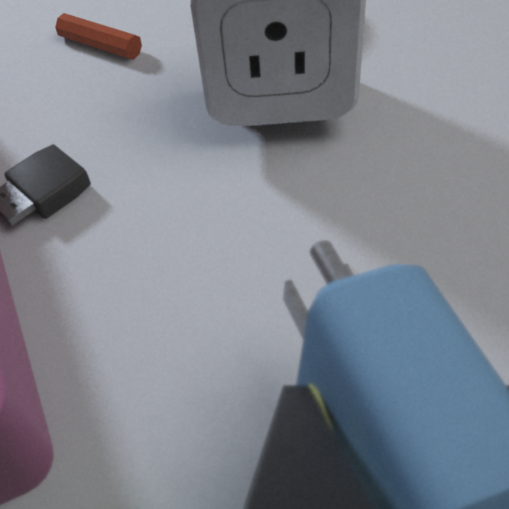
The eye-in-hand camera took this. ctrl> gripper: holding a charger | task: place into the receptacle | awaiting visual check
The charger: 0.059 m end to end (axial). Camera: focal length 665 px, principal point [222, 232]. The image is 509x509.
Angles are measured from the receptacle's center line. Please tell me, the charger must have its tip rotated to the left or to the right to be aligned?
To the right.

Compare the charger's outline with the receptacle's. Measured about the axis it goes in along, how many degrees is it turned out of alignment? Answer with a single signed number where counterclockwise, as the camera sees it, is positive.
-5.7 degrees

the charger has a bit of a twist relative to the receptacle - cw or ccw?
cw

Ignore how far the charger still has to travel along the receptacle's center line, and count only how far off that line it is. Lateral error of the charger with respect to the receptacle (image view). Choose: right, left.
Right

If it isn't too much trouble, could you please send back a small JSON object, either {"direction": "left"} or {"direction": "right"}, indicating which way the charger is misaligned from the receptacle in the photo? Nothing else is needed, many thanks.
{"direction": "right"}
